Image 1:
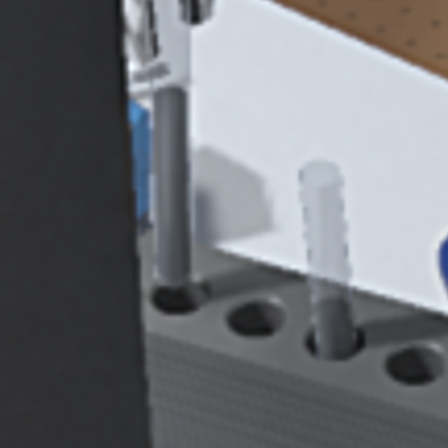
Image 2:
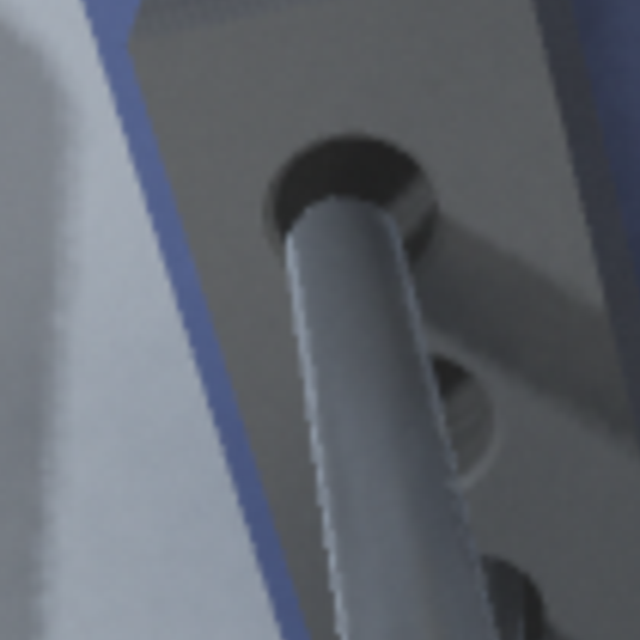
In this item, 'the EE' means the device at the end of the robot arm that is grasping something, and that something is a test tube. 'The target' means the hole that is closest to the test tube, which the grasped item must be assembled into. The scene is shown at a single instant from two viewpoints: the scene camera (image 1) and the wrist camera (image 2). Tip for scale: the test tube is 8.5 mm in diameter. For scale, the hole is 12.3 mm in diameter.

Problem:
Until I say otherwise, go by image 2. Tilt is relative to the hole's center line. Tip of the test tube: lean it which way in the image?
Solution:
Right
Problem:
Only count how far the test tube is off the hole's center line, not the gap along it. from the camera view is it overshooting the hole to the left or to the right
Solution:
to the left
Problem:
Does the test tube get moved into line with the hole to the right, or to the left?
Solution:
right
